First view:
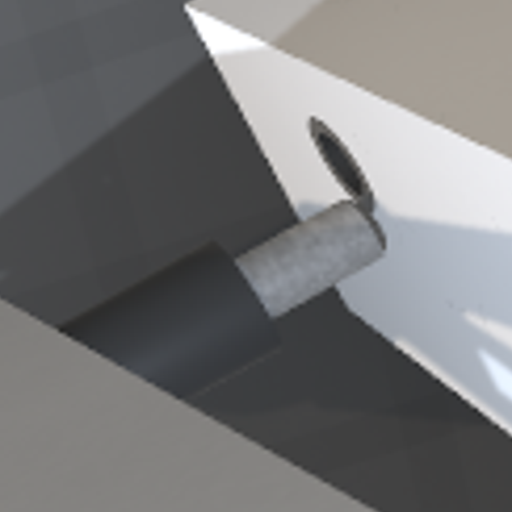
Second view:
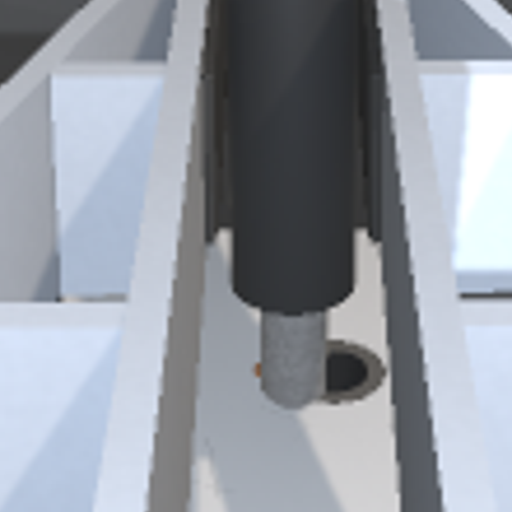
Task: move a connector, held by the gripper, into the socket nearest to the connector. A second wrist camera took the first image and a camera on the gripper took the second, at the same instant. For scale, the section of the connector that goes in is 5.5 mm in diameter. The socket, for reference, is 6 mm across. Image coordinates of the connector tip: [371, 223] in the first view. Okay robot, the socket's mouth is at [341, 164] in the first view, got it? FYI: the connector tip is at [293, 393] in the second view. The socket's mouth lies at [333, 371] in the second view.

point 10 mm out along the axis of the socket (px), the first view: [229, 227]
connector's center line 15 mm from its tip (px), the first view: [199, 319]
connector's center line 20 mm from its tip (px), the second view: [292, 182]
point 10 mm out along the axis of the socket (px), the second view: [333, 270]
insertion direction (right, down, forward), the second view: [0.00, 0.95, 0.32]
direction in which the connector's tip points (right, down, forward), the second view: [0.00, 0.95, 0.32]
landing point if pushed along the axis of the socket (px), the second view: [294, 406]
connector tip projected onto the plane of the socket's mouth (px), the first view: [386, 214]
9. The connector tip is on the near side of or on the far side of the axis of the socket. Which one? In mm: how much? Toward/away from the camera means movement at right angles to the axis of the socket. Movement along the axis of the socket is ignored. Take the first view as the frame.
2.8 mm to the near side
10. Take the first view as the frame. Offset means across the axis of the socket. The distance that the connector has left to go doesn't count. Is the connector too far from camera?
No
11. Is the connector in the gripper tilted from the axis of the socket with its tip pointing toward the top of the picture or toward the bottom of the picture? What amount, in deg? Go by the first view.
0°
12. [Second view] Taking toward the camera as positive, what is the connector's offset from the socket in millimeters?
4.9 mm
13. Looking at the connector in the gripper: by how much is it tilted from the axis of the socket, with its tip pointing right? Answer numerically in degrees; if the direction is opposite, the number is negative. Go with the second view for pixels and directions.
0
